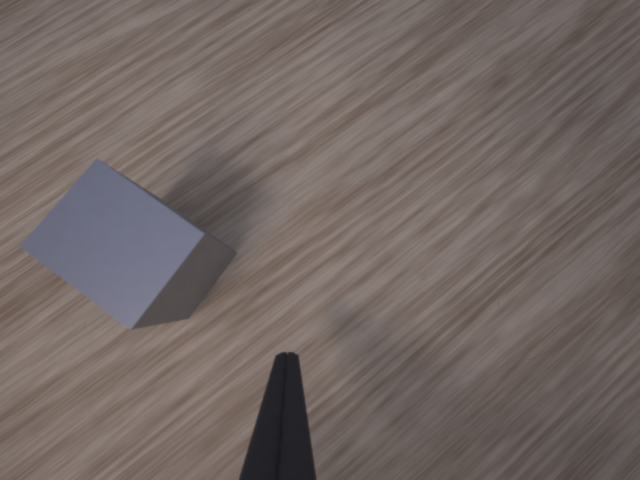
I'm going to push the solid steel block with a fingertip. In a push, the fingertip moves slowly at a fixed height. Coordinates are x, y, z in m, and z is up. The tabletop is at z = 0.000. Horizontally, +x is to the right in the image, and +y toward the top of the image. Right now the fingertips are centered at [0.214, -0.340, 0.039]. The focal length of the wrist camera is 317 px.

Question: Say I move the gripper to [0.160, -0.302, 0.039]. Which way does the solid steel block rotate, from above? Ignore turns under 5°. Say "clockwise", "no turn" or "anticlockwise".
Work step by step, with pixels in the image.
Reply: The push goes from [287, 358] to [159, 263].
In the image, it goes mostly left.
The center of mass is at [149, 250]. Projected to the push's height, it's at [135, 246].
The push's line passes through the center of mass.
Pushing left, through the center of mass, slides it with almost no turn.
Answer: no turn

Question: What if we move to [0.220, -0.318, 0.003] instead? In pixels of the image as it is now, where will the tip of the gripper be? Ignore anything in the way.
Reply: [306, 299]

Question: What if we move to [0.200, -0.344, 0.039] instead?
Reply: [251, 368]

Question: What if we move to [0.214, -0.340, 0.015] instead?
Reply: [291, 348]

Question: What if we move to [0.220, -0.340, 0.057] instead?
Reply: [303, 368]

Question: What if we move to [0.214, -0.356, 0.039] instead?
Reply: [287, 400]
